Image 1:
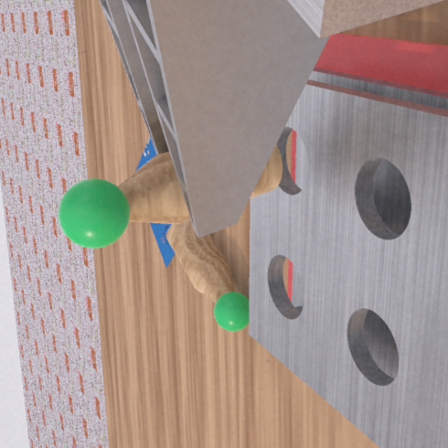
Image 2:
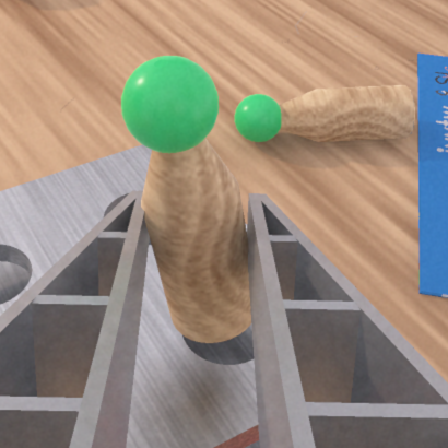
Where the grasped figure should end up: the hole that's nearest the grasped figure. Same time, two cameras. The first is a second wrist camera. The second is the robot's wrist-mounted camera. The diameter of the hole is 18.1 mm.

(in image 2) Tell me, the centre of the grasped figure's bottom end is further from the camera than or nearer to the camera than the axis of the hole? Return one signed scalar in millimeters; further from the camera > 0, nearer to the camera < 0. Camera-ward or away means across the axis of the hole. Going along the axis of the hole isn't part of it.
-5

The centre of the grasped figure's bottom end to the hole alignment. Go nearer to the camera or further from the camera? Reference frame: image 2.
Further

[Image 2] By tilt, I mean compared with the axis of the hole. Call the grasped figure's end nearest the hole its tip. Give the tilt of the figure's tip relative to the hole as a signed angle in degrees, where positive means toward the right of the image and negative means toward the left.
+10°
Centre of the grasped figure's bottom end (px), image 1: (261,159)
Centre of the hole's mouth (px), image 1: (288,160)
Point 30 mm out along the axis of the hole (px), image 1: (184,176)
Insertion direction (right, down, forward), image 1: [0.87, -0.14, 0.48]
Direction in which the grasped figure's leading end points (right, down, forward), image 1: [0.78, -0.26, 0.57]
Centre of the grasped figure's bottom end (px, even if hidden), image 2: (214,308)
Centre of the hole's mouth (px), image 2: (227,326)
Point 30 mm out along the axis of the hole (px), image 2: (233,213)
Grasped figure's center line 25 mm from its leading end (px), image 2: (192,207)
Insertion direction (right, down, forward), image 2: [-0.02, 0.79, 0.61]
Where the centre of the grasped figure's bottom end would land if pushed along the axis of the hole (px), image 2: (213,348)
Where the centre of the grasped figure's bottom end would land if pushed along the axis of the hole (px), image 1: (299,153)

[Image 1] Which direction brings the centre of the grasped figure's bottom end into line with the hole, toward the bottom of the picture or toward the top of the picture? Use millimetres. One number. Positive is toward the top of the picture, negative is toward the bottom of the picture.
-1
